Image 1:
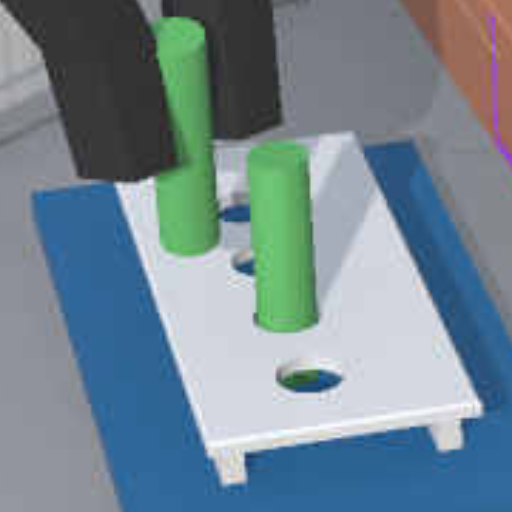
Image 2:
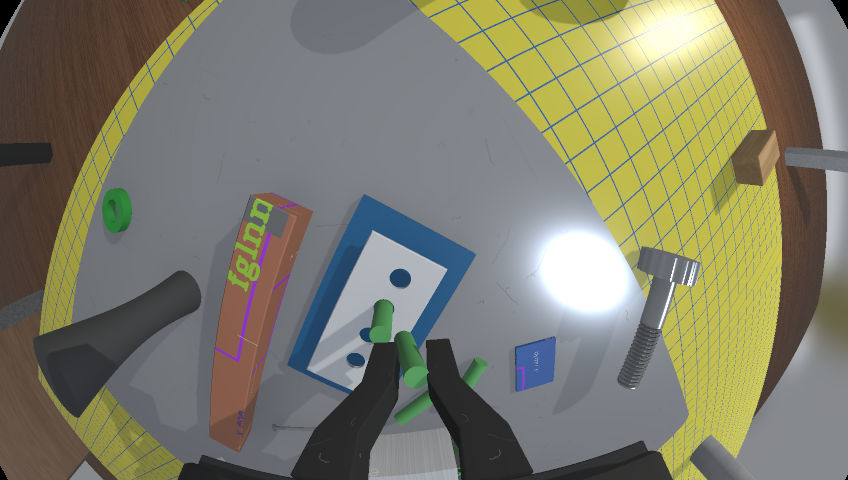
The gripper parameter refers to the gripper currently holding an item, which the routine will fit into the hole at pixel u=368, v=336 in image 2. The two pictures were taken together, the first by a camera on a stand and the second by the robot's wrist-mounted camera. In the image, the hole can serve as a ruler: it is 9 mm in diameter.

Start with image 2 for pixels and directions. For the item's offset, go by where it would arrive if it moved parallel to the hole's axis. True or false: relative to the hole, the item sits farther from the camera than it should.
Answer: False
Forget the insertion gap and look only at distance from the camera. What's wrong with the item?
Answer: Too close to the camera.
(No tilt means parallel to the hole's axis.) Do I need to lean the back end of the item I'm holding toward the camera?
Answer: No.
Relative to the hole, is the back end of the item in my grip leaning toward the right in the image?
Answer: Yes
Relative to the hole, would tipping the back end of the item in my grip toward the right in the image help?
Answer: No
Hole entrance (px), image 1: [264, 260]
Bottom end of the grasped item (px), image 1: [190, 237]
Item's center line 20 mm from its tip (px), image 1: [179, 114]
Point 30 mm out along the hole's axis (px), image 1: [252, 59]
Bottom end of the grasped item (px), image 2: [403, 339]
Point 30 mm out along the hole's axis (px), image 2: [361, 376]
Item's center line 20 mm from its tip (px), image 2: [410, 360]
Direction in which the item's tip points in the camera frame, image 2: [-0.20, -0.08, 0.98]
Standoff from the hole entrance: 12 mm
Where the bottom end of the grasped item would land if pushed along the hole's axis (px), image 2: [403, 326]
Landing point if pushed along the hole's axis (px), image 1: [196, 314]
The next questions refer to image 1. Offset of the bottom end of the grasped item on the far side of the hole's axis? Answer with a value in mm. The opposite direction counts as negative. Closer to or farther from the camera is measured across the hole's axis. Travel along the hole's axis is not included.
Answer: -13
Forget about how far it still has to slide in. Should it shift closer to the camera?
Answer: No
